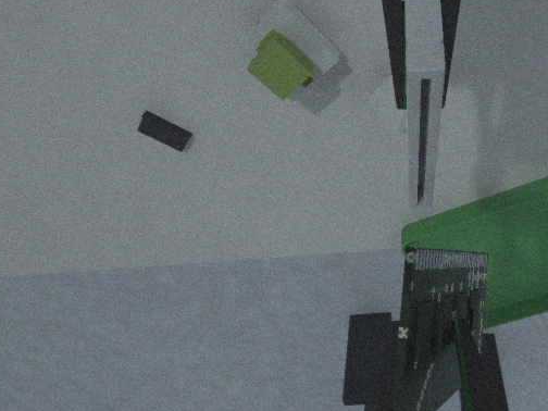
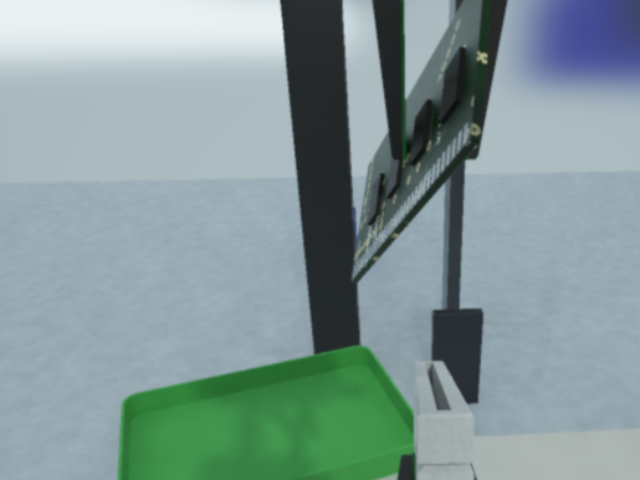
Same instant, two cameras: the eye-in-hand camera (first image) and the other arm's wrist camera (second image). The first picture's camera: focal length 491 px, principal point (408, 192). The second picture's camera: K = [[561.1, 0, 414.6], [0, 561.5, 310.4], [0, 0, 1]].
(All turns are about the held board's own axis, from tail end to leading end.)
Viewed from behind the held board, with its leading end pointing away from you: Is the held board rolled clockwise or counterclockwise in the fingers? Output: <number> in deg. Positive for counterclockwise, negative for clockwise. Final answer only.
20.8
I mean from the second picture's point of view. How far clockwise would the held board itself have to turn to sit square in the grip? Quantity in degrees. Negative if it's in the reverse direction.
-20.8
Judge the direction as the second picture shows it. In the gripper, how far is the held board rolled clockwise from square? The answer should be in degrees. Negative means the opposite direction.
20.8
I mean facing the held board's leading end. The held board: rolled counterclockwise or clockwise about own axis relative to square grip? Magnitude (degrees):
Clockwise, 20.8 degrees
